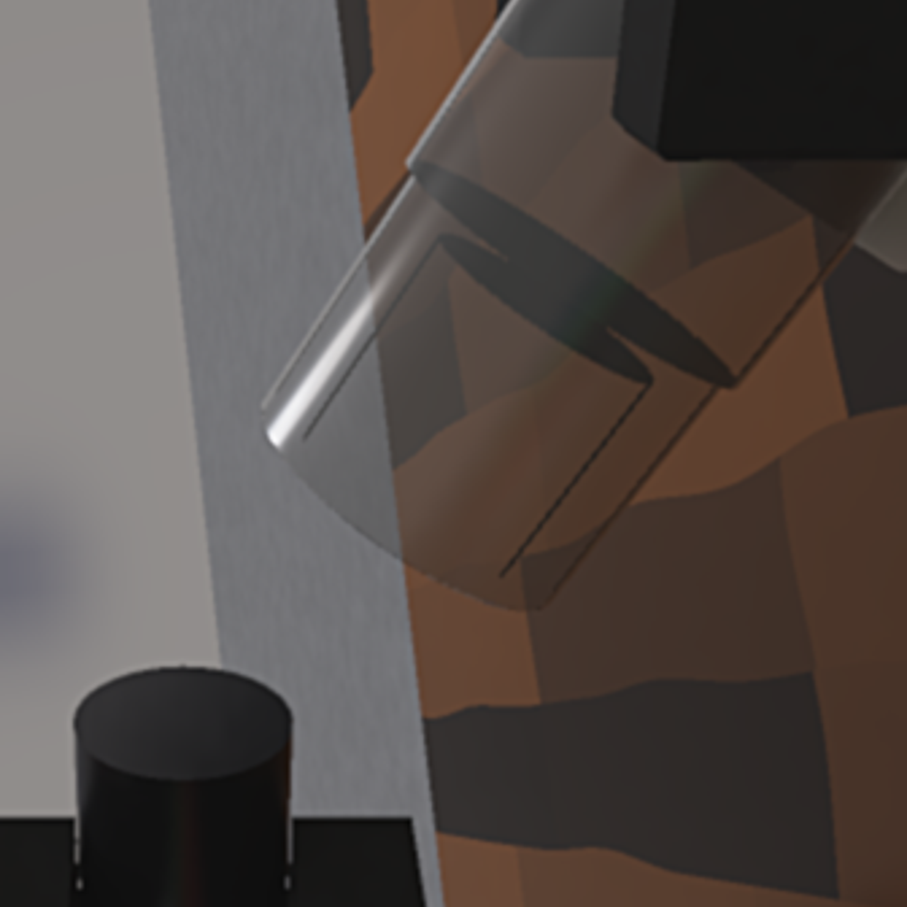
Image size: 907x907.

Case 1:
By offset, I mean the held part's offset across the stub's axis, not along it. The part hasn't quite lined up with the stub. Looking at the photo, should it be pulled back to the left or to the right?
It should be pulled back to the left.
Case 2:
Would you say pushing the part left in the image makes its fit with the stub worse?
No
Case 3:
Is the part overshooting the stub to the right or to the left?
right
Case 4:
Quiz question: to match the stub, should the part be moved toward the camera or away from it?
Toward it
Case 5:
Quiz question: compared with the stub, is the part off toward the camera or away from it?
Away from it
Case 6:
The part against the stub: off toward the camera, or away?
away
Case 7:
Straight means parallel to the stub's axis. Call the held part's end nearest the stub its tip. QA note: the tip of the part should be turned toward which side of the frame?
Right
